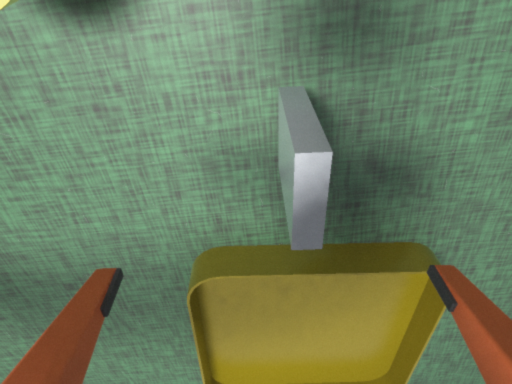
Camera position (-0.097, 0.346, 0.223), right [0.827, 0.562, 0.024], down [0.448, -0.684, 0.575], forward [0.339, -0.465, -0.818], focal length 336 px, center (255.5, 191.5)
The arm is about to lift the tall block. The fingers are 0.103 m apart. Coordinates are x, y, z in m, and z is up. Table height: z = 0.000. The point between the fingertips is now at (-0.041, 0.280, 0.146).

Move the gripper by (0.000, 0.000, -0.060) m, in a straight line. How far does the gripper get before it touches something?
All the way

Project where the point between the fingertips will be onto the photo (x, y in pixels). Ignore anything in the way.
(267, 175)

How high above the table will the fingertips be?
0.086 m
